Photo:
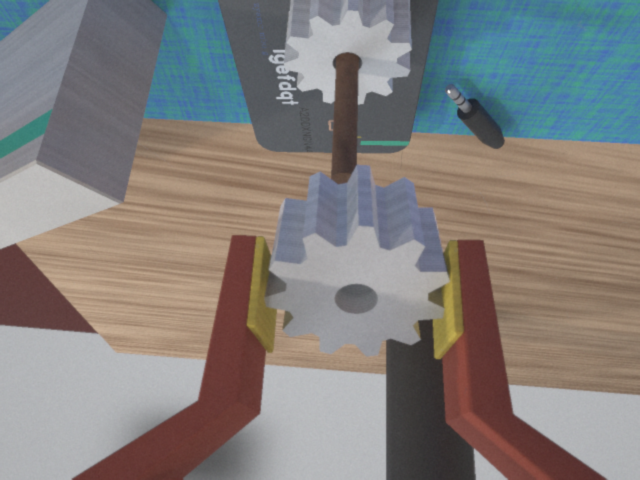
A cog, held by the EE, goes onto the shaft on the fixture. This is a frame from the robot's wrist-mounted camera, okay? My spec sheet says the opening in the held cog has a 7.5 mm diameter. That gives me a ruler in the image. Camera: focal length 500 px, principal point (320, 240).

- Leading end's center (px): (355, 233)
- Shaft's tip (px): (343, 179)
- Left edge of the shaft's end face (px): (330, 179)
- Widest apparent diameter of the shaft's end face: 26 px
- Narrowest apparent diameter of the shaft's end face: 13 px
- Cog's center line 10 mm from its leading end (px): (355, 267)
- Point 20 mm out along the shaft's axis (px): (341, 263)
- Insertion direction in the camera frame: [0.05, -0.91, 0.40]
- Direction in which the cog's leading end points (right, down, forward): [0.05, -0.64, 0.77]
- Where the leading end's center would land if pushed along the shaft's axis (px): (356, 167)
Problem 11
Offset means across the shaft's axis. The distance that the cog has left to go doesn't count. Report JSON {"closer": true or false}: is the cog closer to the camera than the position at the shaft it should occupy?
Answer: {"closer": true}
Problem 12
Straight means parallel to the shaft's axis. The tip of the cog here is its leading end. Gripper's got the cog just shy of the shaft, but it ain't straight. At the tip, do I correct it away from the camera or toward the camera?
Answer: Toward
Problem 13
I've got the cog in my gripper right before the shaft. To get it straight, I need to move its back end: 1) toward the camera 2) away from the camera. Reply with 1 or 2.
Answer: 2
